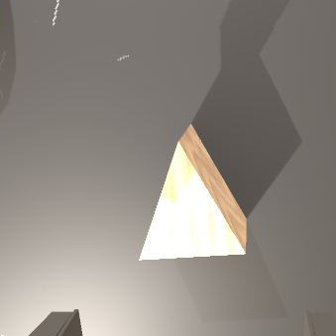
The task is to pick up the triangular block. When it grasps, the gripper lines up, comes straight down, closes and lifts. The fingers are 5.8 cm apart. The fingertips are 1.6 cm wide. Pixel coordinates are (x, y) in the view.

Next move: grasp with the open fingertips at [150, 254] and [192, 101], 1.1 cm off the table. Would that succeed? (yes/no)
yes
